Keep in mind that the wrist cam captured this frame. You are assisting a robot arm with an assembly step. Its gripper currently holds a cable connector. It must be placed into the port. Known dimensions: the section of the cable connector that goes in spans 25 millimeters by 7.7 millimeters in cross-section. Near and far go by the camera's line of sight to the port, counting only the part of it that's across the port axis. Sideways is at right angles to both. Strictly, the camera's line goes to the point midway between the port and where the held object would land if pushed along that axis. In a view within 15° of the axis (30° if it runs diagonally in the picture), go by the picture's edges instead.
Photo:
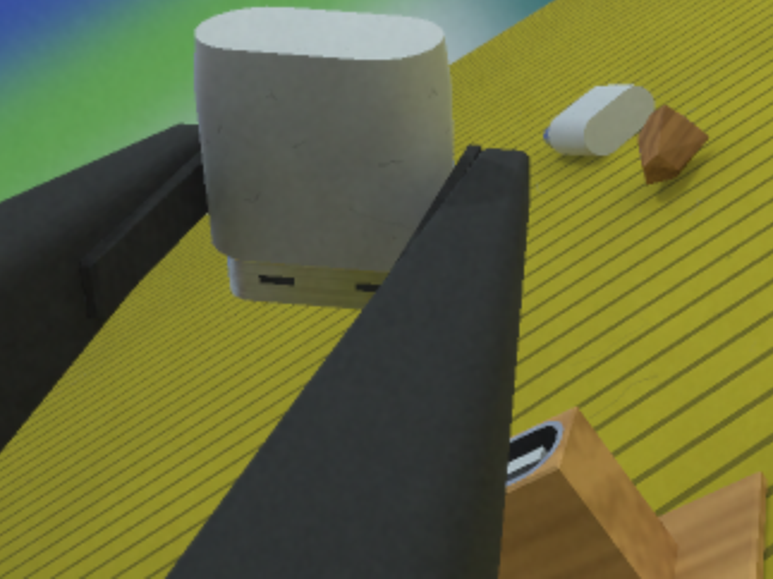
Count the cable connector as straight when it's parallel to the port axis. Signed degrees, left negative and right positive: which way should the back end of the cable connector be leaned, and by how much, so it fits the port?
-25°
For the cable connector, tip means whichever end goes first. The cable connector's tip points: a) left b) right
a
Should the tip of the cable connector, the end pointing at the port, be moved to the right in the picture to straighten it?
Yes
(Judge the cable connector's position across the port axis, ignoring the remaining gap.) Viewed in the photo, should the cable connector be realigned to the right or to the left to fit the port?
Left
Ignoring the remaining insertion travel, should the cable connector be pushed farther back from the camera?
Yes.
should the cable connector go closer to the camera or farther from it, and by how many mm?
farther from the camera, 6.4 mm
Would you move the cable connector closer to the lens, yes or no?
No
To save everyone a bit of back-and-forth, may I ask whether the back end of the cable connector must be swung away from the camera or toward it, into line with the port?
Away
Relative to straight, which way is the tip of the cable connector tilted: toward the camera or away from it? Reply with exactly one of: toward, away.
away
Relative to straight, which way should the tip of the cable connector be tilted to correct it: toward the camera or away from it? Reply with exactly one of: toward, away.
toward
